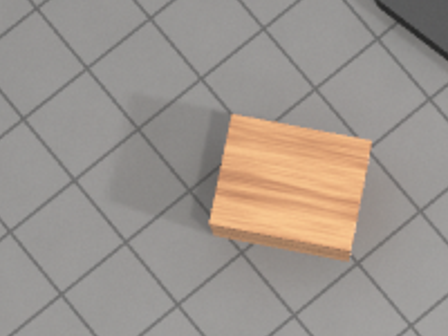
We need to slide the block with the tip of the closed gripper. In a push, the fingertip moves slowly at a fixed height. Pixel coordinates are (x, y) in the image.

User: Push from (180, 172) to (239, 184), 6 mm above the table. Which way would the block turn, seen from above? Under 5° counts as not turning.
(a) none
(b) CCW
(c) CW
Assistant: a
